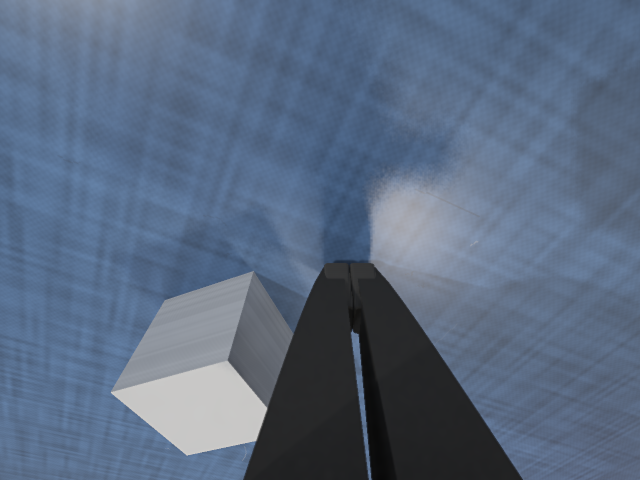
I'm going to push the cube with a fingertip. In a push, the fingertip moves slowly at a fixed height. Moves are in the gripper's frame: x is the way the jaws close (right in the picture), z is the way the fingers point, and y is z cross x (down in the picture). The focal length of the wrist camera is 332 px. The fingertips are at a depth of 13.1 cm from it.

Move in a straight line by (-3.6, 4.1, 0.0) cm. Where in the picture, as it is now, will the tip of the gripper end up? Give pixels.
(266, 345)

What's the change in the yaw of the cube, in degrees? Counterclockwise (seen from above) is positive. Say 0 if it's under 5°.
-22

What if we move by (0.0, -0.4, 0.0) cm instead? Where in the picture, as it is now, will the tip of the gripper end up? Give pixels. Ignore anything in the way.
(349, 268)

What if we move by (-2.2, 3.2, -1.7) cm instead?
(293, 365)
